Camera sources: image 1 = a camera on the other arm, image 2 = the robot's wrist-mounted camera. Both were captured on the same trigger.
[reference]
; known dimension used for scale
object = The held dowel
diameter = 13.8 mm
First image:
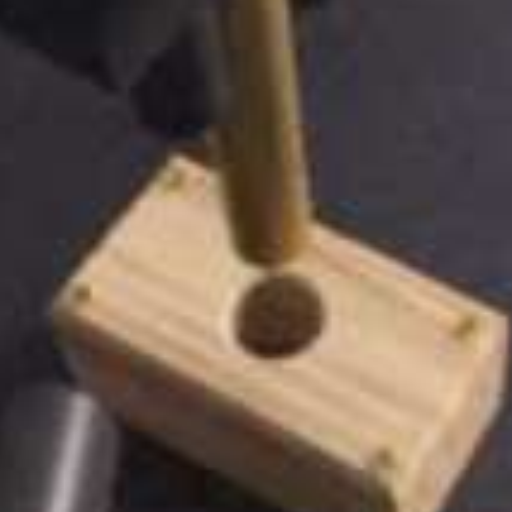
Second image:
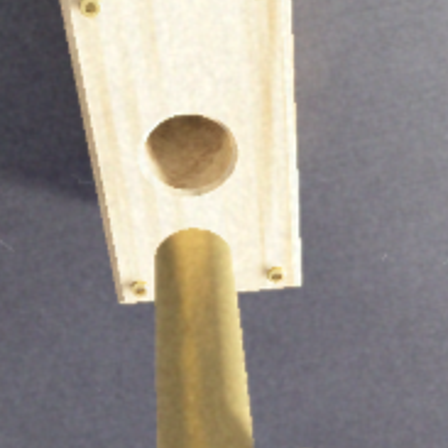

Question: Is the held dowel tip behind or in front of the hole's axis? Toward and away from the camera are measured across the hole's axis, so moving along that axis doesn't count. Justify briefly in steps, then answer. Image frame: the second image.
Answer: The second image: tip at [192, 255], hole at [188, 155]
The first image: tip at [270, 237], hole at [274, 315]
Let g be the gap along the axis, d the offset away from the second image's camera, and s the offset to the right in the second image
s ≈ -0.3 mm
In the second image it looks 17.6 mm out along the axis: 0.53 g + 0.84 d = 17.6
In the first image it looks 13.0 mm out along the axis: 0.5 g - 0.61 d + 0.62 s = 13.0
Solving: g = 29.3 mm, d = 2.4 mm
=> behind
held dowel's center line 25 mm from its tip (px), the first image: [256, 150]
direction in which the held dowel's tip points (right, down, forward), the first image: [-0.01, 0.60, 0.80]
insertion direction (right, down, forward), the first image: [-0.01, 0.60, 0.80]
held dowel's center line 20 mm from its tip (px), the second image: [197, 332]
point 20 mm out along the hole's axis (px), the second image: [191, 214]
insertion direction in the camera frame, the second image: [-0.03, -0.64, 0.77]
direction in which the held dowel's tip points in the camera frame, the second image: [-0.03, -0.64, 0.77]
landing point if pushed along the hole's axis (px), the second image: [187, 165]
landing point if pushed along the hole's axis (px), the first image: [283, 322]
